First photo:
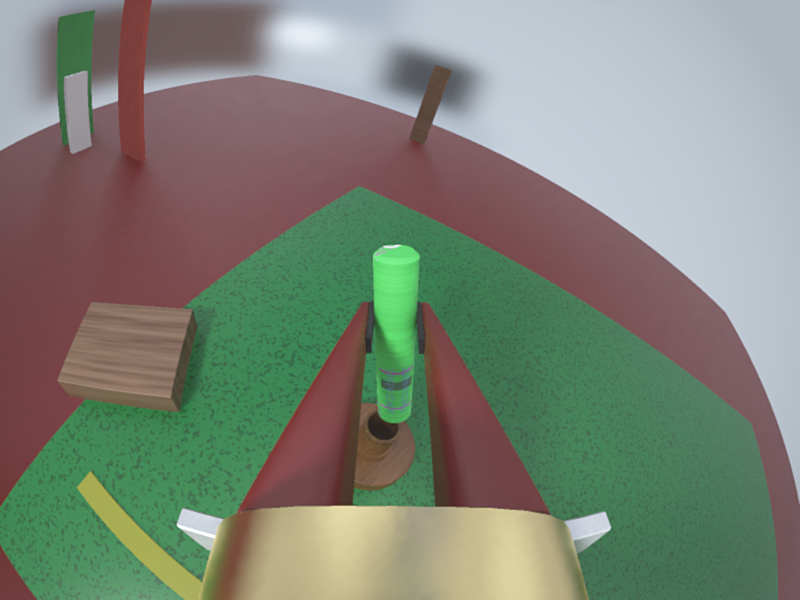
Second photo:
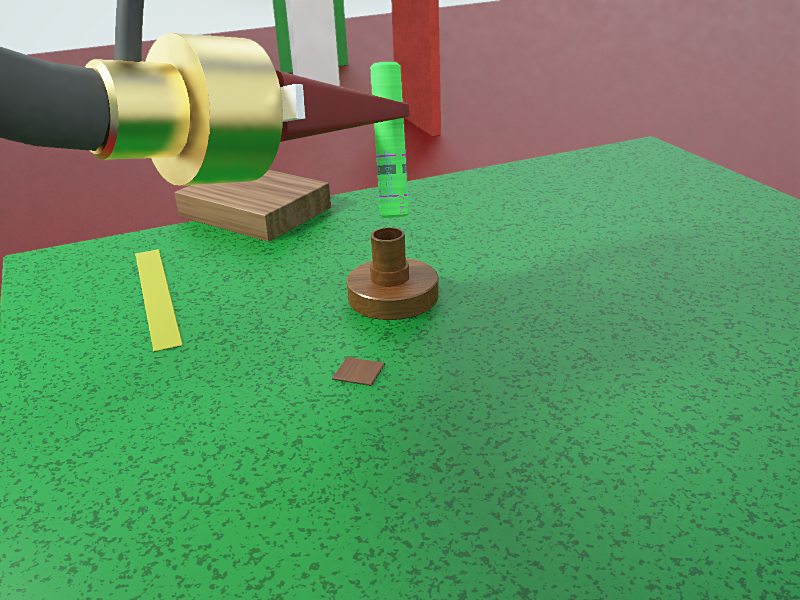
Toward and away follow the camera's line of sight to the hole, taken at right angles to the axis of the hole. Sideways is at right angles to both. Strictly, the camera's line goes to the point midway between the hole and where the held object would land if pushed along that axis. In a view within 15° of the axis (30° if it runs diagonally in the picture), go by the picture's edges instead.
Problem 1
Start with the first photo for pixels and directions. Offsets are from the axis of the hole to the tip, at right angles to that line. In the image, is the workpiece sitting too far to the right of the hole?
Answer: Yes

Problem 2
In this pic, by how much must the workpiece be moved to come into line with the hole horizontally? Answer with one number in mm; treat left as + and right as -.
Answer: +1.6 mm

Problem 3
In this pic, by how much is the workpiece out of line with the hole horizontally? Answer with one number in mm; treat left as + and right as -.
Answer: -1.6 mm

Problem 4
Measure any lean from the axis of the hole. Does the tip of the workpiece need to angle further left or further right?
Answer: Further left

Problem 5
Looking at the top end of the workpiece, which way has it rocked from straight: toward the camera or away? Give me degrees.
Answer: Away from the camera, 5°

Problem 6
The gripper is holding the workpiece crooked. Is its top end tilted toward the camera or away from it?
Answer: away

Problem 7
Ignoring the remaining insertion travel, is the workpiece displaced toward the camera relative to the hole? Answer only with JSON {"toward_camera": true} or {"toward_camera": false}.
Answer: {"toward_camera": false}

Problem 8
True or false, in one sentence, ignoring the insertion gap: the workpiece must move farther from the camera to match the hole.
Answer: False, it must not move farther from the camera.
